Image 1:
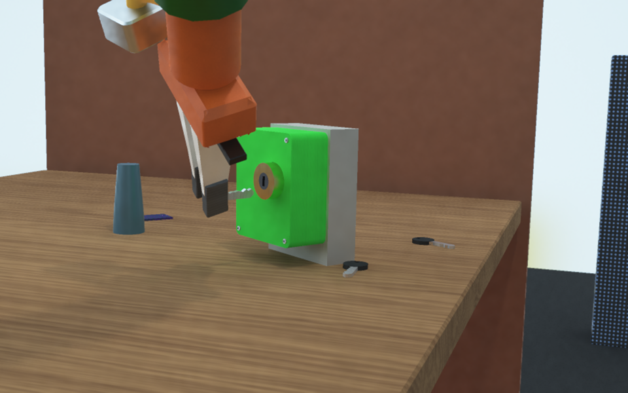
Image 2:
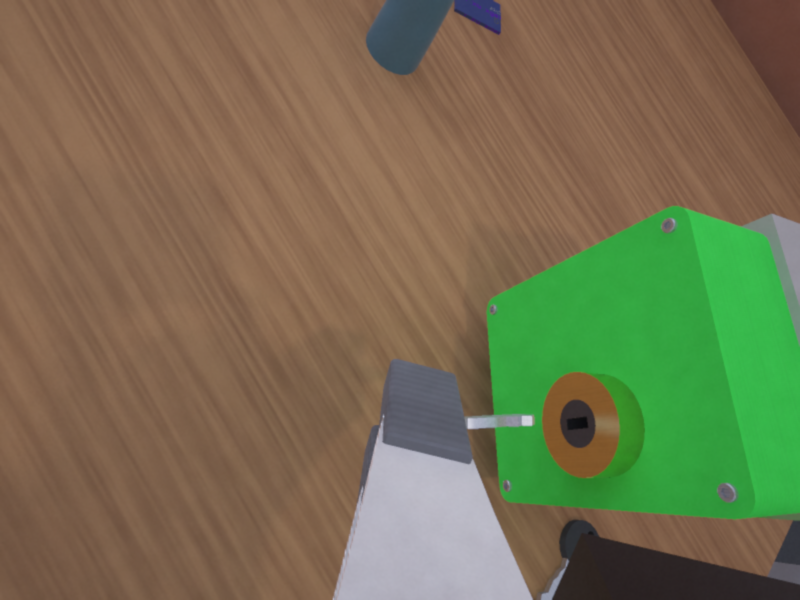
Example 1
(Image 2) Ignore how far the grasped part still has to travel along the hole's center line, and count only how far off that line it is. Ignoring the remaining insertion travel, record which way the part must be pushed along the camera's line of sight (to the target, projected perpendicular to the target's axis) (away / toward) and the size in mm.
Toward, 8.8 mm
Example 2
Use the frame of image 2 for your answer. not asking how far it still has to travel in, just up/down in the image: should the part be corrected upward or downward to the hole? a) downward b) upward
a
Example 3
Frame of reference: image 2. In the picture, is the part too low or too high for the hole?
It's too high in the picture.
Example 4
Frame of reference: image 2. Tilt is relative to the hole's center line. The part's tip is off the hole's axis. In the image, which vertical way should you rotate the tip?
Down
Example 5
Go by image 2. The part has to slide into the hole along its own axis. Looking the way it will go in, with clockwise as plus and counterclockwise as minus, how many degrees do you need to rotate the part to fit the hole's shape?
-10°
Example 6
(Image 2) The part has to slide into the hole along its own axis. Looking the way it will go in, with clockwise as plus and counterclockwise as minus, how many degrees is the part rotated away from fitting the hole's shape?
+10°
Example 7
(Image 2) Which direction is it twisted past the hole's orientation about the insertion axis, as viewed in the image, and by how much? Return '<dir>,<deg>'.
clockwise,10
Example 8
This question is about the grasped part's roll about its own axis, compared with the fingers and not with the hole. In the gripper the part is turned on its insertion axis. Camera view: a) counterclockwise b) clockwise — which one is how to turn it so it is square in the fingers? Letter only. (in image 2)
b
